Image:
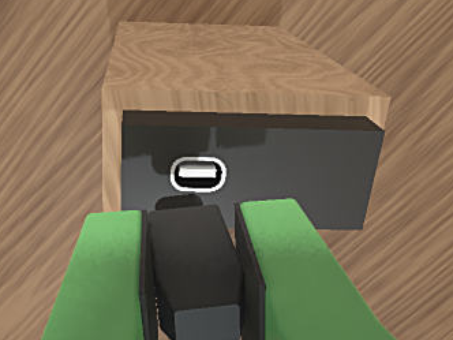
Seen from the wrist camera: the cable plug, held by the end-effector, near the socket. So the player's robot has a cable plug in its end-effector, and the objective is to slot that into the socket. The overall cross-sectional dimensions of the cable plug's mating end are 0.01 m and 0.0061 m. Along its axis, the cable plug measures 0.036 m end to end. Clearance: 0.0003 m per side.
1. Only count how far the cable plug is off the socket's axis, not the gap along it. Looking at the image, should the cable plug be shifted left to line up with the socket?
No

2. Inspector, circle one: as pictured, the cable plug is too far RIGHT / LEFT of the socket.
Left

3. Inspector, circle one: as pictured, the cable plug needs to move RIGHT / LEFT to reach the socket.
Right

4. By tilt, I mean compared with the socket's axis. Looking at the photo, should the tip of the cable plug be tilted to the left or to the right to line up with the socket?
To the right.

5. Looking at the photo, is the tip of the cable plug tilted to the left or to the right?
To the left.

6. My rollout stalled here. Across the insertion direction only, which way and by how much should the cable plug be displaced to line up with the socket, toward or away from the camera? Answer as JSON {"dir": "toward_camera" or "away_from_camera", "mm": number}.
{"dir": "toward_camera", "mm": 2.6}

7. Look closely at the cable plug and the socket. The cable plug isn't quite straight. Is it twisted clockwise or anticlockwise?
anticlockwise
